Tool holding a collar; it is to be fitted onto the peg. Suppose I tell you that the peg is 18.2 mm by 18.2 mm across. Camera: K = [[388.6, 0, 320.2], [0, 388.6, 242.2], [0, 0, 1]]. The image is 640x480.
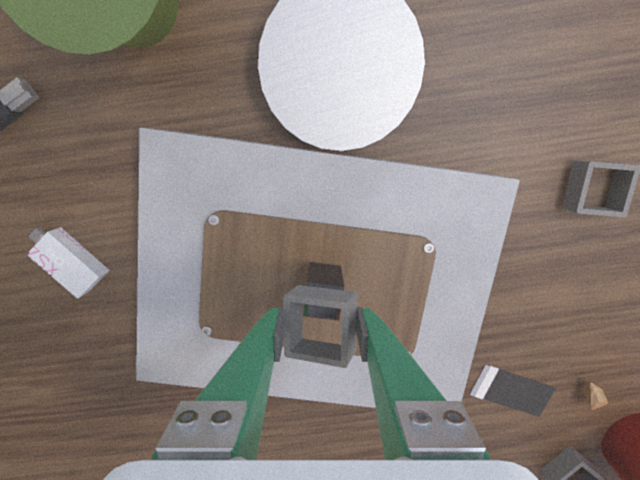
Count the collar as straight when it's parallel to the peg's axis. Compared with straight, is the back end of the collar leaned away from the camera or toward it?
Toward the camera
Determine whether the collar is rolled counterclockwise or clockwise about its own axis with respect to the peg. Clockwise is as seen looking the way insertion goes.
counterclockwise
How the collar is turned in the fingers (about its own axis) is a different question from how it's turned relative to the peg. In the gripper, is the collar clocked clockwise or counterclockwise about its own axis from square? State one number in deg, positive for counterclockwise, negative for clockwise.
-1
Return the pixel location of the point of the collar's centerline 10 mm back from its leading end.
(318, 326)
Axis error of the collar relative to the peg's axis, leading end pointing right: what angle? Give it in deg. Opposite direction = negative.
19
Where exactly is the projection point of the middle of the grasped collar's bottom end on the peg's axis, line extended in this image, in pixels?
(323, 309)
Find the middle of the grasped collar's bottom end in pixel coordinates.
(325, 318)
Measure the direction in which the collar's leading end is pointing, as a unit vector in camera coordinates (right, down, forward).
[0.33, -0.19, 0.93]
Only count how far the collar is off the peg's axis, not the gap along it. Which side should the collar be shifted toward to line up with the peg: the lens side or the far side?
the lens side
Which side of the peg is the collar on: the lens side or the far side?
the far side
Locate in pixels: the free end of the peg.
(323, 303)
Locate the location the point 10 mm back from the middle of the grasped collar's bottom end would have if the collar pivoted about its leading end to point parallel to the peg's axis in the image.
(326, 328)
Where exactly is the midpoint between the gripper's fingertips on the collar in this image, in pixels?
(320, 318)
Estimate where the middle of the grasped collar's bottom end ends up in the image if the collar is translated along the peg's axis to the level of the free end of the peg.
(325, 312)
